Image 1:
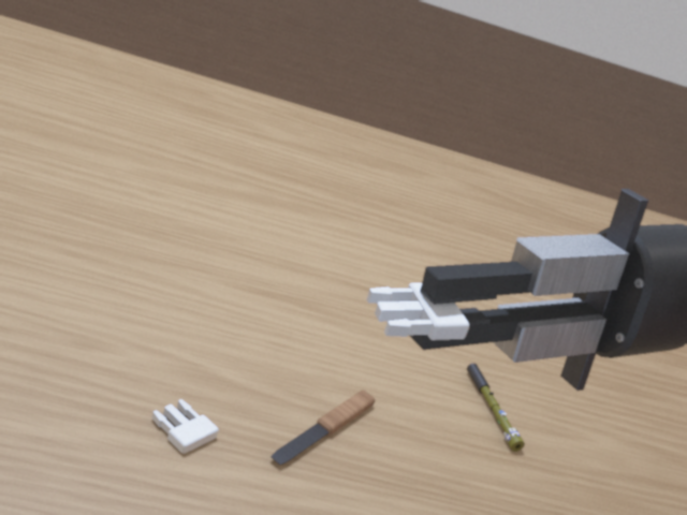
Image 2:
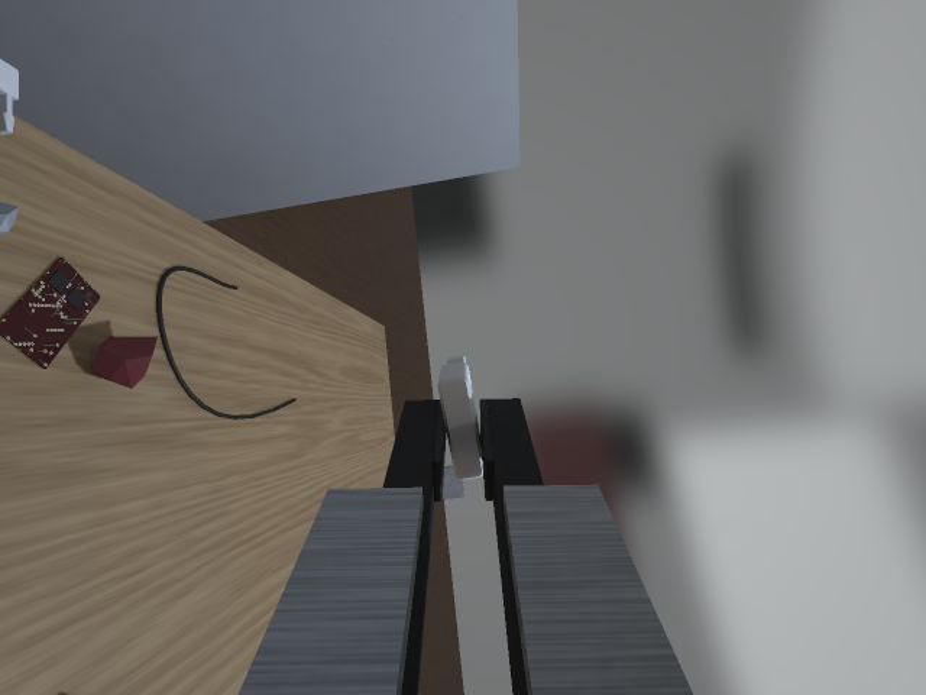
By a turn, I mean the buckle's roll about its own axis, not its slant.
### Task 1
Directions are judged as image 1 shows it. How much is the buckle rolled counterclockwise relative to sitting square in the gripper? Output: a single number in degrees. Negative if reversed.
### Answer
-9

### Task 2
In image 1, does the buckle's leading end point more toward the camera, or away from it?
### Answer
Toward

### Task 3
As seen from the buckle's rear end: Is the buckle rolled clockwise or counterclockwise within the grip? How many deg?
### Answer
Counterclockwise, 9°
